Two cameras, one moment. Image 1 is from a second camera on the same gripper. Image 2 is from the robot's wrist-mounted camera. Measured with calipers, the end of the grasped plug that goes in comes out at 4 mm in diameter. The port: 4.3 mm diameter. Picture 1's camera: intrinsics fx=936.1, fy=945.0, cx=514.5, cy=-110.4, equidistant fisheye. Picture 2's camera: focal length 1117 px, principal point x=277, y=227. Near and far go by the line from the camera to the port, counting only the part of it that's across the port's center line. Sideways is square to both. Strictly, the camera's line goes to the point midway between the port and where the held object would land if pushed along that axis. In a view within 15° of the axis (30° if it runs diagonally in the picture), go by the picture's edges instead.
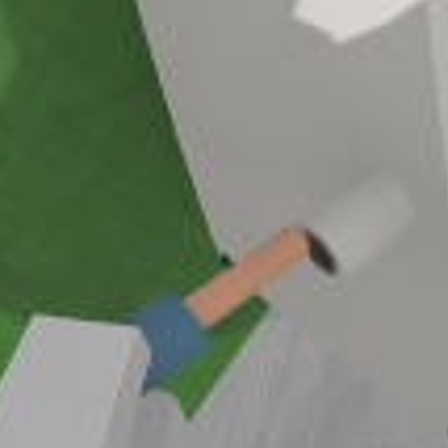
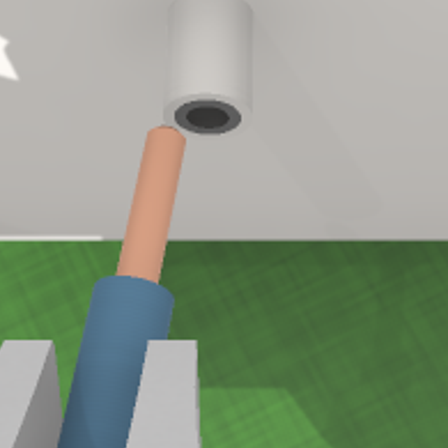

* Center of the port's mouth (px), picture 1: x=318, y=253
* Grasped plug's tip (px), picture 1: x=300, y=238
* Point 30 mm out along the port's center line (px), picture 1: x=124, y=404
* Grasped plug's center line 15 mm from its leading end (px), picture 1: x=205, y=306
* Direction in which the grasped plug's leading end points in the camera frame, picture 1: [0.56, -0.29, 0.78]
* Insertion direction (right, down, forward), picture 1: [0.61, -0.38, 0.69]
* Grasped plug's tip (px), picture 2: x=167, y=133
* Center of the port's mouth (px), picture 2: x=207, y=117
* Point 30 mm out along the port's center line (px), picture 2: x=198, y=407
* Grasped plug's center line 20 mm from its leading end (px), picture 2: x=130, y=313
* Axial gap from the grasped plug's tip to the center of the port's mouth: 2 mm
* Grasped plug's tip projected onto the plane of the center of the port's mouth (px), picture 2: x=168, y=118
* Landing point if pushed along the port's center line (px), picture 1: x=310, y=229
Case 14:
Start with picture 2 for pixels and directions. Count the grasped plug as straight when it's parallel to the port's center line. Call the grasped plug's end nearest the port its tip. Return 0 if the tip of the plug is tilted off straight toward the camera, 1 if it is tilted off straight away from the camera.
1
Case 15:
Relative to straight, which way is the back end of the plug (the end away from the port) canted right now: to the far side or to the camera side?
Camera side
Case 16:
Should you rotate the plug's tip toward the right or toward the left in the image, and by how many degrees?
Toward the left, 7°
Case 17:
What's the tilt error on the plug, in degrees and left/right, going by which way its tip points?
7° right
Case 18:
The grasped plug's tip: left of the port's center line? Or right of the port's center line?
Left
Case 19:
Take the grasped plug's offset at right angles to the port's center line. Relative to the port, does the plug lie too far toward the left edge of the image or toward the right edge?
It lies too far toward the left edge.
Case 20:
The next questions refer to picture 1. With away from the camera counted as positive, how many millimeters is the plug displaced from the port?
-3 mm
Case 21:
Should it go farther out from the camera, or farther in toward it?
Farther out from the camera, 3 mm.
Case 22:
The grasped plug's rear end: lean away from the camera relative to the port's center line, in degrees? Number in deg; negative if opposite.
-8
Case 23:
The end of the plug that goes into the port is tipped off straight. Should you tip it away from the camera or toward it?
toward
